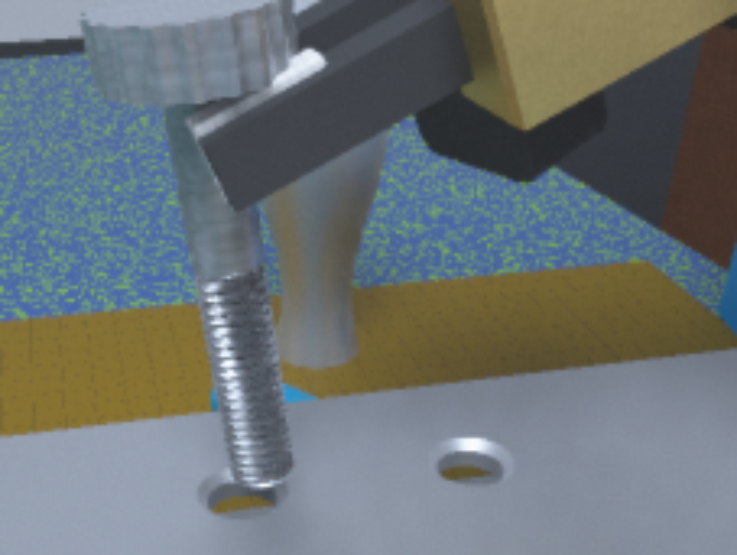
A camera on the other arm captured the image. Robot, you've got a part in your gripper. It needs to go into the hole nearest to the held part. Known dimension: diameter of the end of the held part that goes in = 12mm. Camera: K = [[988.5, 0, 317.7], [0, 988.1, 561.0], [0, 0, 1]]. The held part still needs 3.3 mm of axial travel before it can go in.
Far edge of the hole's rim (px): [241, 472]

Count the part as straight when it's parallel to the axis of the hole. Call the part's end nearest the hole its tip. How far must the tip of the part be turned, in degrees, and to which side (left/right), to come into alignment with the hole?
5.9 degrees, left

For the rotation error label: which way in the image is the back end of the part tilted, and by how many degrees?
Left, 5.9°

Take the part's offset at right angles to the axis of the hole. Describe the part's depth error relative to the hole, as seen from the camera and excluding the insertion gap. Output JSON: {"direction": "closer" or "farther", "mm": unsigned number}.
{"direction": "farther", "mm": 1.7}

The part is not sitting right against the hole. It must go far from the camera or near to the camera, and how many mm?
Near to the camera, by 1.7 mm.
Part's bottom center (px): [262, 471]
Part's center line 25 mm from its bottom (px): [242, 348]
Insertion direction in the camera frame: [0.00, 0.78, 0.63]

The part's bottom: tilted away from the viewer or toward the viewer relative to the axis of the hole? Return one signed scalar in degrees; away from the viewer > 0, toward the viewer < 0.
0.3
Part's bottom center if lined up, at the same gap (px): [241, 476]
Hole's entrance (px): [242, 492]
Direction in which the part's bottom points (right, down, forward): [0.10, 0.77, 0.64]
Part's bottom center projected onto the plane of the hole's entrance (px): [263, 486]
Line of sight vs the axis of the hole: 55.1°
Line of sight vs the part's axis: 56.1°
